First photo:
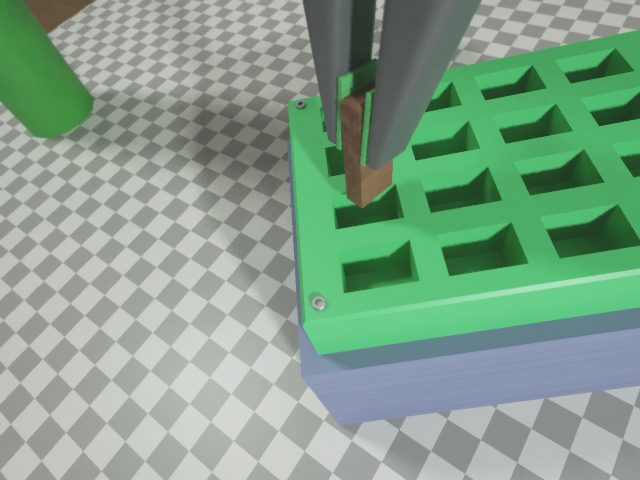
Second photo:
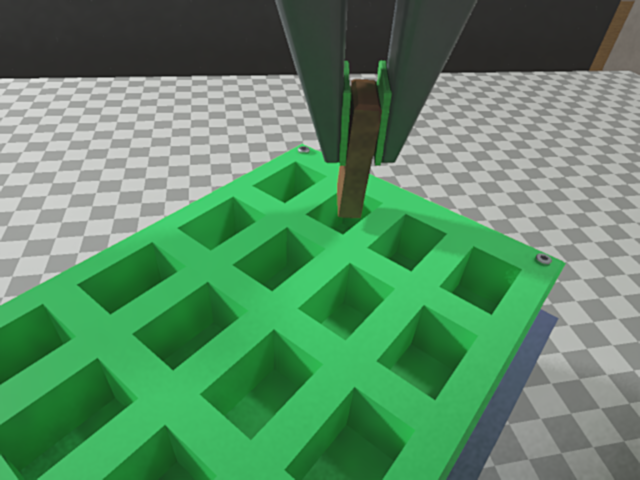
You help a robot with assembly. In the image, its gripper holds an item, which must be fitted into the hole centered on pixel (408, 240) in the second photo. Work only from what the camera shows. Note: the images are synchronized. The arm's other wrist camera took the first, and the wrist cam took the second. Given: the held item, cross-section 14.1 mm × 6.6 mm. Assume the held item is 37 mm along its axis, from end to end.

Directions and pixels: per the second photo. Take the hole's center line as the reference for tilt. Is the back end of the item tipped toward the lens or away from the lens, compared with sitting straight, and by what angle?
Toward the lens, 7°

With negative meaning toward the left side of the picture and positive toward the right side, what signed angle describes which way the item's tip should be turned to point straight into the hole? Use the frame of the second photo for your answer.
+2°

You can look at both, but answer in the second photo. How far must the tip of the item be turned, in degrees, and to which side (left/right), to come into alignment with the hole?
2 degrees, right

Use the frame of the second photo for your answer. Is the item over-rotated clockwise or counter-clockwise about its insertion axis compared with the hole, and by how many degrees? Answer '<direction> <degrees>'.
counter-clockwise 39

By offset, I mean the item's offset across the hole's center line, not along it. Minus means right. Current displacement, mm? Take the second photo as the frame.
19 mm

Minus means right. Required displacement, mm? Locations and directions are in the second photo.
-19 mm

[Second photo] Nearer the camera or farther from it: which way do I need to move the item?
Nearer the camera.
